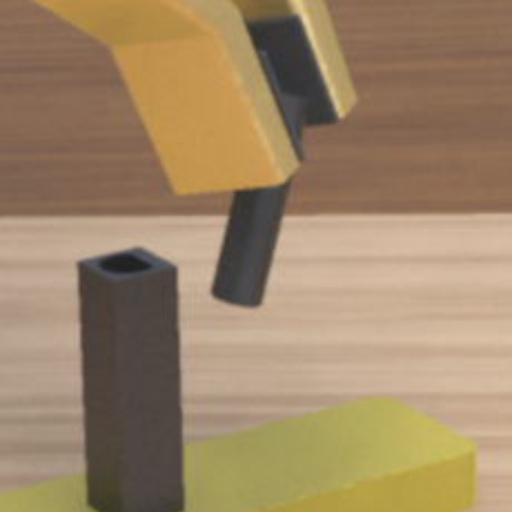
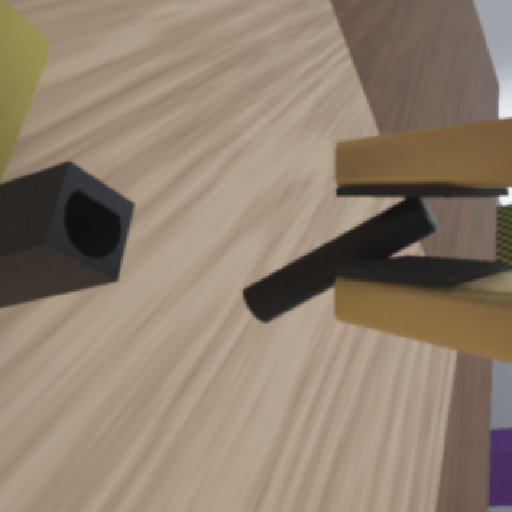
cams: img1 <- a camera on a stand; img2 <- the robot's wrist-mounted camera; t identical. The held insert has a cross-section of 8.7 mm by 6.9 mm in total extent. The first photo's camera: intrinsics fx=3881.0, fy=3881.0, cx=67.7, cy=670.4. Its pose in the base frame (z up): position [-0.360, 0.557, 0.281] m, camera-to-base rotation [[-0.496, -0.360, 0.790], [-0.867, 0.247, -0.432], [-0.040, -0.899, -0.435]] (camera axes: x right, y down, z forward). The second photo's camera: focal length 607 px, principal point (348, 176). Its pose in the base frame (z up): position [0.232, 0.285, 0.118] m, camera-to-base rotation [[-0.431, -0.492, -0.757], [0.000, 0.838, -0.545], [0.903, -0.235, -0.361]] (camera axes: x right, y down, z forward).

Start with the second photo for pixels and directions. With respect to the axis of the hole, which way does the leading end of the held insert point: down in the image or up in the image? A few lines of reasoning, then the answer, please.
Leading end at (254, 301)
30 mm back along its center line: (402, 220)
If it were straight, that would be at (414, 271)
The difference has a component of 51.1 px up in the image
At about 6.18 px/mm, that's 51.1 / 6.18 = 8.3 mm
Its tail end leans asin(8.3 / 30) = 16° that way, so its leading end points down in the image
Answer: down
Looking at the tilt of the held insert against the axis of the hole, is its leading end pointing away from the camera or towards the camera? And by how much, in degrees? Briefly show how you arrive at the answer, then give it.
If it were straight, the held insert would be seen about 58° from end-on
It's seen about 66° from end-on
Its tail end leans 66 - 58 = 8° away from the camera, so its leading end points towards the camera
Answer: 8° towards
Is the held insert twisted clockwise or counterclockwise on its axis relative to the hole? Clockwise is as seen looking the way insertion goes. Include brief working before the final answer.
Across its leading end, its midline runs from (248, 286) to (262, 316)
Matched to the hole, that would run from (252, 287) to (257, 315)
So it's rolled about 28° counterclockwise
Answer: counterclockwise
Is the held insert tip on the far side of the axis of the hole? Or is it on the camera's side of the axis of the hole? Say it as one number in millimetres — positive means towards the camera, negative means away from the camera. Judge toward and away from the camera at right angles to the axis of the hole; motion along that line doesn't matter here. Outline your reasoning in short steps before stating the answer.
The second photo: leading end at (254, 301), hole at (94, 222)
The first photo: leading end at (235, 301), hole at (127, 263)
Let g be the gap along the axis, d the offset away from the second photo's camera, and s the offset downward in the second photo
s ≈ 17.2 mm
In the second photo it looks 21.5 mm out along the axis: 0.72 g + 0.69 d - 0.09 s = 21.5
In the first photo it looks -6.8 mm out along the axis: 0.94 g - 0.17 d - 0.3 s = -6.8
Solving: g = 3.6 mm, d = 29.6 mm
Answer: -29.6
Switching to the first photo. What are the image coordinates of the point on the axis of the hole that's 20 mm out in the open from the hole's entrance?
(123, 151)
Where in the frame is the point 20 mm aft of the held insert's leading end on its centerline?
(263, 182)
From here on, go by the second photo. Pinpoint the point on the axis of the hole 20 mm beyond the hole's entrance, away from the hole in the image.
(215, 188)
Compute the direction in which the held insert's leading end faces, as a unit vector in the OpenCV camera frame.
[-0.85, 0.49, 0.19]
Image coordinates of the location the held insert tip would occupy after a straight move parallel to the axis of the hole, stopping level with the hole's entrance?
(238, 304)
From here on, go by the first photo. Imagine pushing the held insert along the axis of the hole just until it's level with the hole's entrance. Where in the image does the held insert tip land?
(235, 321)
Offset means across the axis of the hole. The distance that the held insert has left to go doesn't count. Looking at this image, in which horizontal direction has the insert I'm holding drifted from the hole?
To the right.
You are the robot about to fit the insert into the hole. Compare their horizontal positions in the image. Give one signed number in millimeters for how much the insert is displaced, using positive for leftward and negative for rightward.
-17.8 mm
